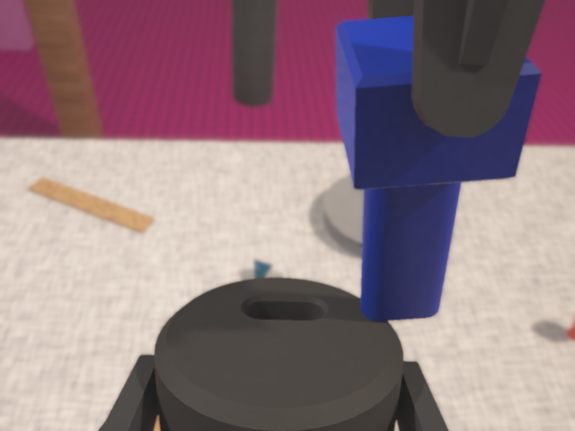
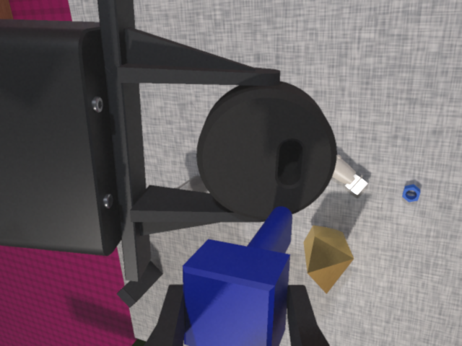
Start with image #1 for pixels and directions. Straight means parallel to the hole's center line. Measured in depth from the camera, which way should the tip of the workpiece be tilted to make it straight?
Toward the camera
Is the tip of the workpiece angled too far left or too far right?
Too far right
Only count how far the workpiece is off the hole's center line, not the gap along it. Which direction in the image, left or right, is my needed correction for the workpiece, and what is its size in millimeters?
Left, 23 mm
